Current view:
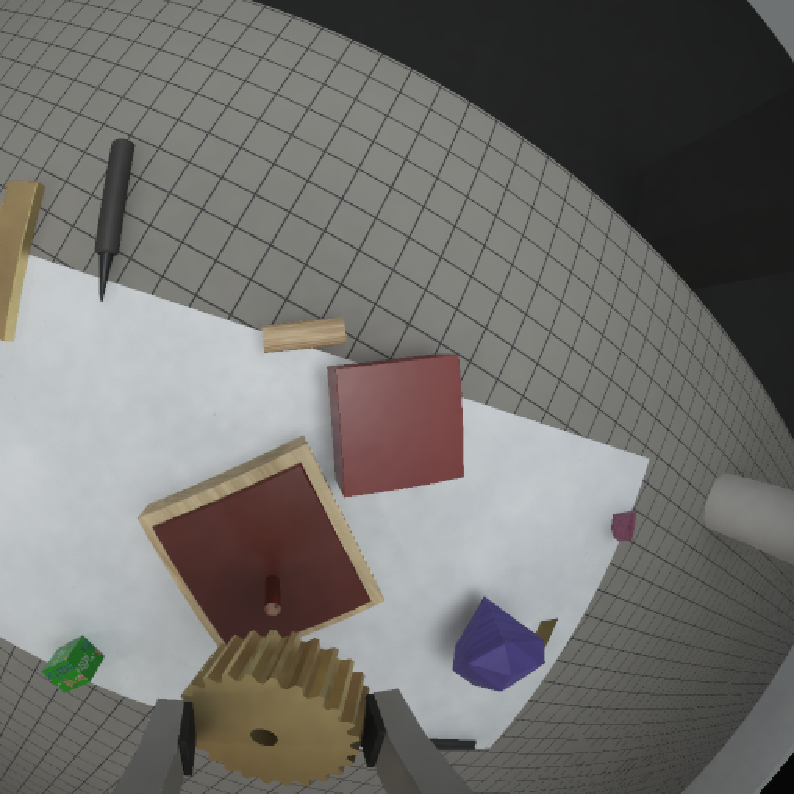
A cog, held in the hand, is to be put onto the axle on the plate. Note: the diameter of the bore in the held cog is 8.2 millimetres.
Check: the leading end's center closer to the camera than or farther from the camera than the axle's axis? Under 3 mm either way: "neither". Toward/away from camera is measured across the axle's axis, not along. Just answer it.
neither
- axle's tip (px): (272, 611)
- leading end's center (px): (285, 691)
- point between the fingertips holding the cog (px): (278, 720)
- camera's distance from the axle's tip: 19.4 cm
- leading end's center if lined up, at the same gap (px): (272, 689)
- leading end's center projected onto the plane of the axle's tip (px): (282, 612)
